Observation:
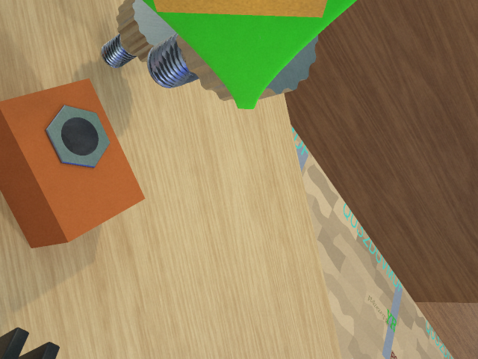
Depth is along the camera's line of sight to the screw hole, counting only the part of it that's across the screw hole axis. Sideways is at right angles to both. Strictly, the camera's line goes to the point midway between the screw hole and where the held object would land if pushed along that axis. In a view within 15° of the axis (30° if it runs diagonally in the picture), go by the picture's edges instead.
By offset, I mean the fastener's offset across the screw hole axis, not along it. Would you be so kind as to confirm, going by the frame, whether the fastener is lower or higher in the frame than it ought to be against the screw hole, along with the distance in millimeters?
Higher, 8.1 mm
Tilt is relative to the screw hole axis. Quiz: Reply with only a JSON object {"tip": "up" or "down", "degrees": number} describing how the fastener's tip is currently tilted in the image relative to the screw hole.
{"tip": "up", "degrees": 3}
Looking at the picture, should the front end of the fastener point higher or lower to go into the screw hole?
lower
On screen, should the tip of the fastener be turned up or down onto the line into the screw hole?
down
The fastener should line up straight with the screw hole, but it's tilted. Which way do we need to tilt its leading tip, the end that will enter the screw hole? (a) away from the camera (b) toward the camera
b
